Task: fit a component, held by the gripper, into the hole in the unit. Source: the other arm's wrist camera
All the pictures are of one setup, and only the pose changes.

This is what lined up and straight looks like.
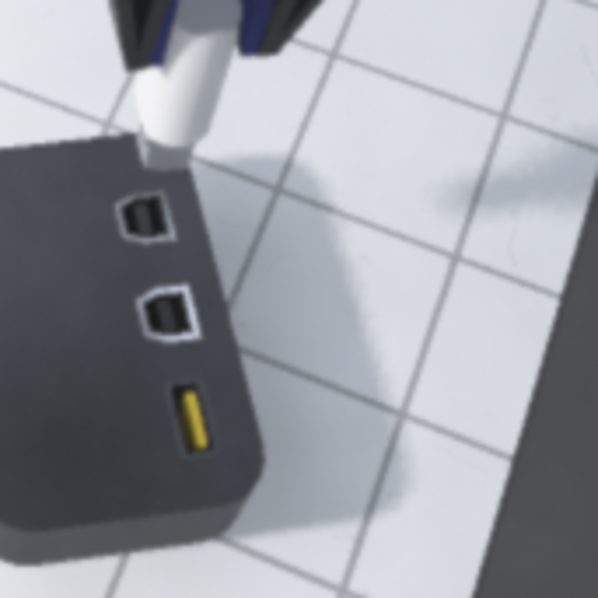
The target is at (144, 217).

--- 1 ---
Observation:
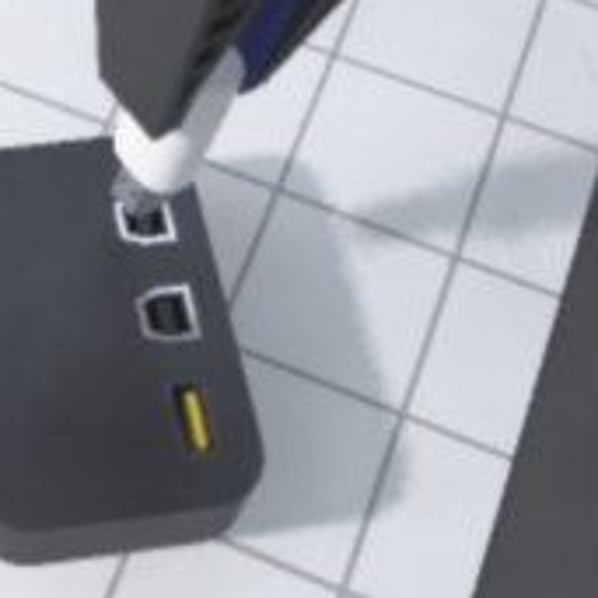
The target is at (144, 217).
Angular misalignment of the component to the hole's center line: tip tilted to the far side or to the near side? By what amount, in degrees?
2.3° to the near side

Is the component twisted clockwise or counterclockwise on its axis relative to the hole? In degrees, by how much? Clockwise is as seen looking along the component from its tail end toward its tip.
25.6° counterclockwise

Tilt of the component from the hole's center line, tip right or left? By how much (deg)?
6.1° left

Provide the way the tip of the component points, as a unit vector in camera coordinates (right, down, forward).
[-0.13, 0.45, 0.88]

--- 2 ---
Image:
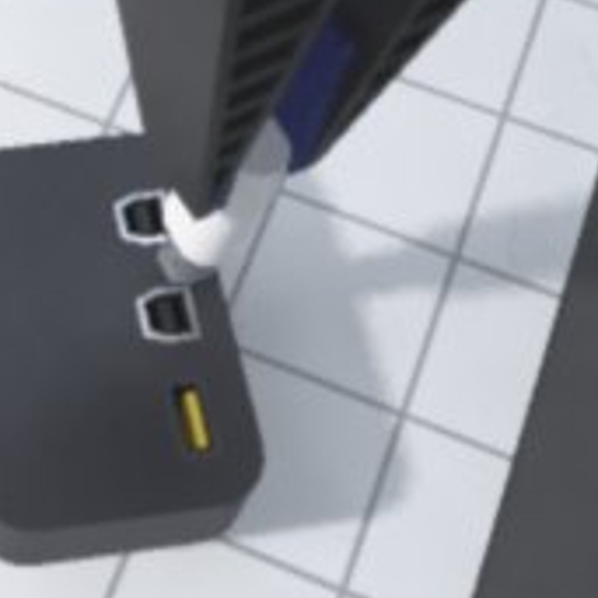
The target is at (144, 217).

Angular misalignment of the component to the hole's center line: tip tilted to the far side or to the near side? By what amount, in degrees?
2.6° to the near side

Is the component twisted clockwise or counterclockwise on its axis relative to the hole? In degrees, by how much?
15.2° counterclockwise

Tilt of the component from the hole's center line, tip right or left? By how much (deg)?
6.1° left

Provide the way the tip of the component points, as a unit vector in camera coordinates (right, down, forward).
[-0.13, 0.45, 0.88]
